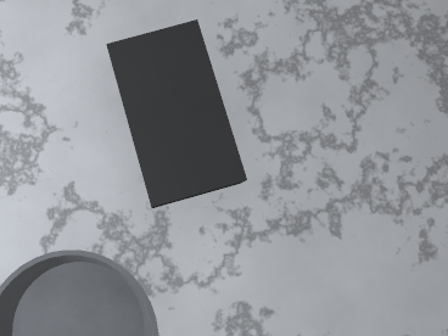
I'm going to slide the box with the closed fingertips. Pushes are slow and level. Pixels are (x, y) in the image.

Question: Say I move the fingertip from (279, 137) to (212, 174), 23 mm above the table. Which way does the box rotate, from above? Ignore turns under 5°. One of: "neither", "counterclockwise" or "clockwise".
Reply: clockwise
